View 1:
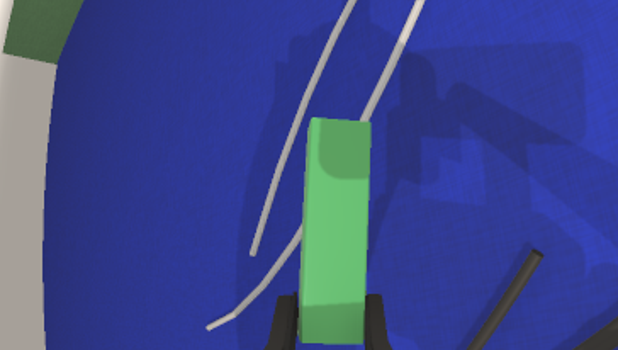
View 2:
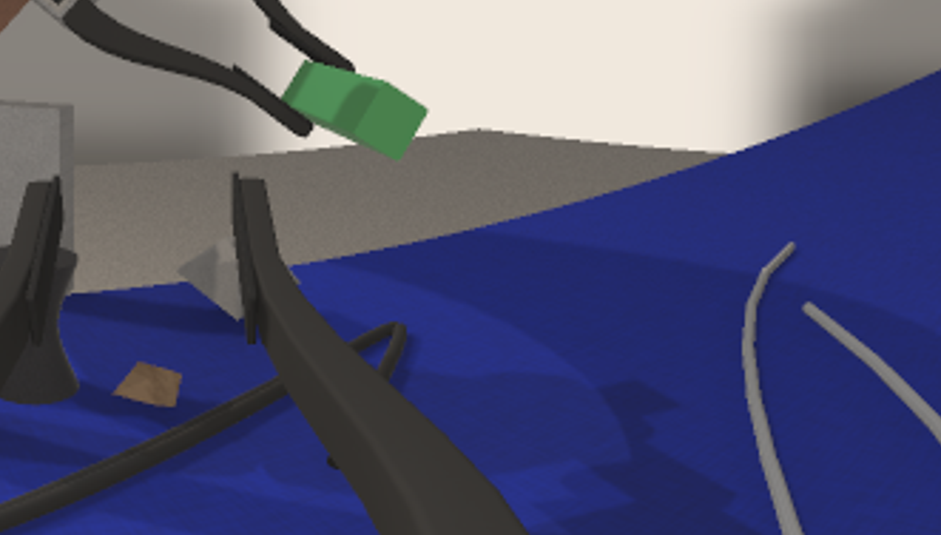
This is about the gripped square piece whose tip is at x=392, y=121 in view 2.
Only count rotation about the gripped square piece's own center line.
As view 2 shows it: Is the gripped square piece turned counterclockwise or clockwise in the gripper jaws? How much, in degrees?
8.2 degrees counterclockwise
